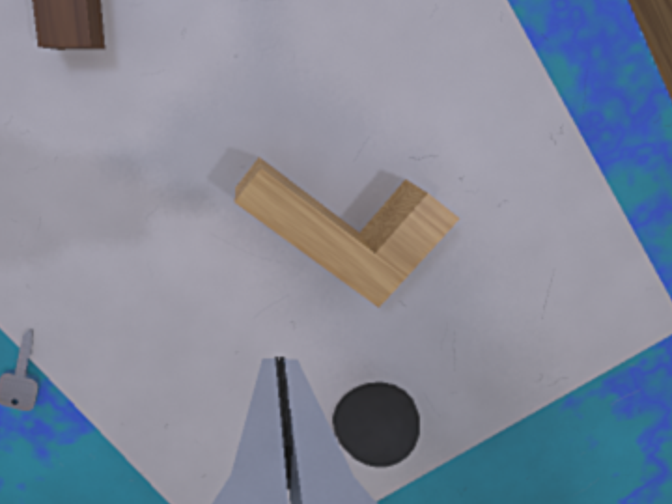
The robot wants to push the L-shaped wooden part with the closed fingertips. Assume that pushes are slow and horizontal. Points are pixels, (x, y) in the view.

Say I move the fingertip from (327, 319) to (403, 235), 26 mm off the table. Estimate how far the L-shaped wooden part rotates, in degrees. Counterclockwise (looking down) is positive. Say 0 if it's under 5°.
41
